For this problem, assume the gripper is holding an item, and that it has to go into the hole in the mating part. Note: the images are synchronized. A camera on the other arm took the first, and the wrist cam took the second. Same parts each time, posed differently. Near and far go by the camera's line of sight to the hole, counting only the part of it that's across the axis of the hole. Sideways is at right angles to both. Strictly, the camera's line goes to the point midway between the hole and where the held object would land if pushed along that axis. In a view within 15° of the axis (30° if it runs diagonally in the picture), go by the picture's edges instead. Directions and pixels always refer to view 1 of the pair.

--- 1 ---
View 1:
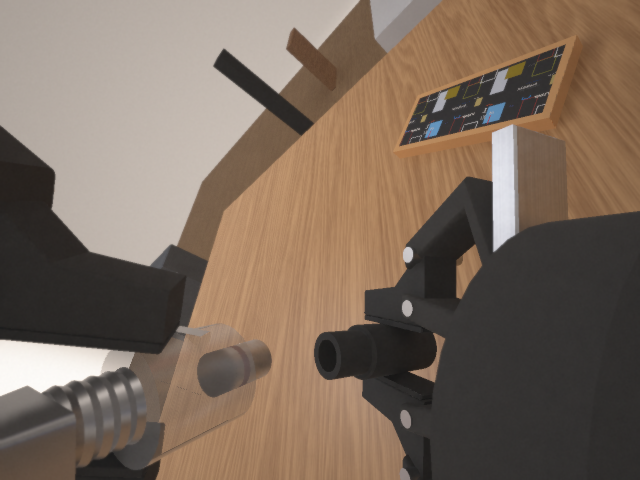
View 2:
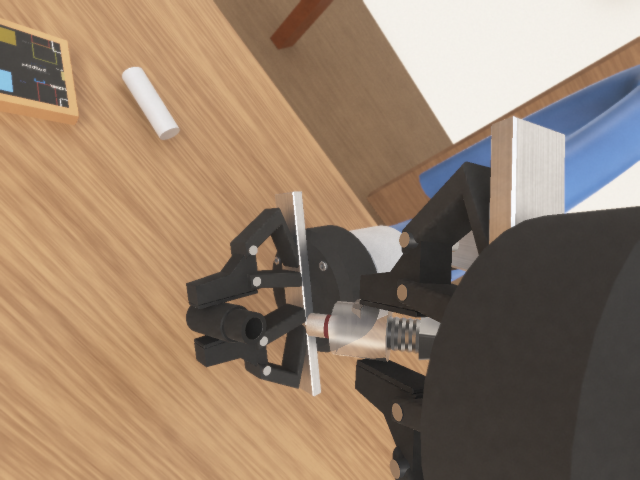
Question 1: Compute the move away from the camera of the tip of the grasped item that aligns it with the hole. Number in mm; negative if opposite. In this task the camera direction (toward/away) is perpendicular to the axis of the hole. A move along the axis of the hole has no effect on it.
8

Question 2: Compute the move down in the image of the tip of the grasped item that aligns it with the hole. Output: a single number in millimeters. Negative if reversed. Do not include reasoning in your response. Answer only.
1

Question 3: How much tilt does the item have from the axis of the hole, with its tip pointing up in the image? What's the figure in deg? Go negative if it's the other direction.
10
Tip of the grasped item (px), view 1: (258, 357)
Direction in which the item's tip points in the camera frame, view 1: [0.56, 0.03, 0.83]

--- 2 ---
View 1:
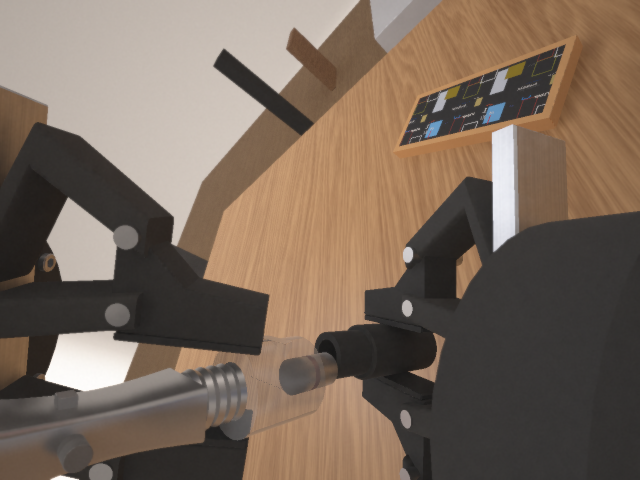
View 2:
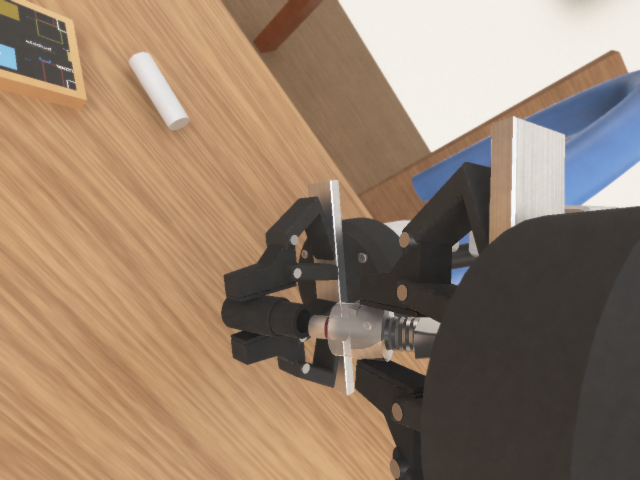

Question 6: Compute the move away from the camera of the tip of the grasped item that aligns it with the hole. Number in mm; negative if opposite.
2

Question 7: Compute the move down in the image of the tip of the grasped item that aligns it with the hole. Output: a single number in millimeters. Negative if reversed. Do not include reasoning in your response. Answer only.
-3

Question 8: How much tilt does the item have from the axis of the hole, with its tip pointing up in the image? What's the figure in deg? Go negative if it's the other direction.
3
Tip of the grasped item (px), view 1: (326, 368)
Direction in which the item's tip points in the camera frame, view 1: [0.70, 0.10, 0.70]
